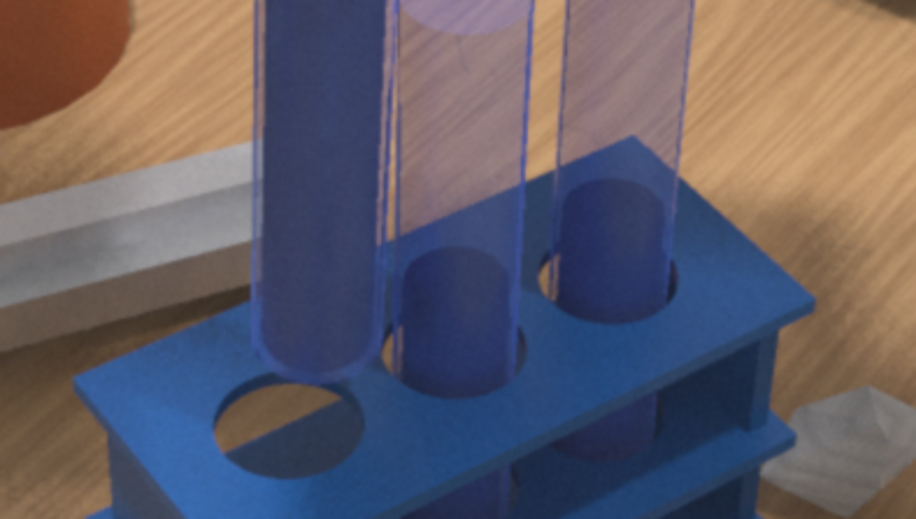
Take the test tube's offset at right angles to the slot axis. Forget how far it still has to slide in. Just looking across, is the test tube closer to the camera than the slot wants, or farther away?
farther away
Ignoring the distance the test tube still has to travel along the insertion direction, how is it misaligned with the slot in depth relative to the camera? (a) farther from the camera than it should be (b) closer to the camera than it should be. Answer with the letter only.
a
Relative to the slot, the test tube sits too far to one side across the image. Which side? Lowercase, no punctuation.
right
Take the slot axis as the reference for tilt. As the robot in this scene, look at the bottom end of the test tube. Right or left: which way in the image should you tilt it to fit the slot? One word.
right
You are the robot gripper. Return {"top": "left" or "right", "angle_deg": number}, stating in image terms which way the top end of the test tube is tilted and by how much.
{"top": "right", "angle_deg": 1.5}
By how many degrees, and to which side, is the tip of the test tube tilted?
1.5° to the left
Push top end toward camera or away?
toward
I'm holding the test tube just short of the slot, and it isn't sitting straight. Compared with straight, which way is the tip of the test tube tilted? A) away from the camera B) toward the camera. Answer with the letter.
B
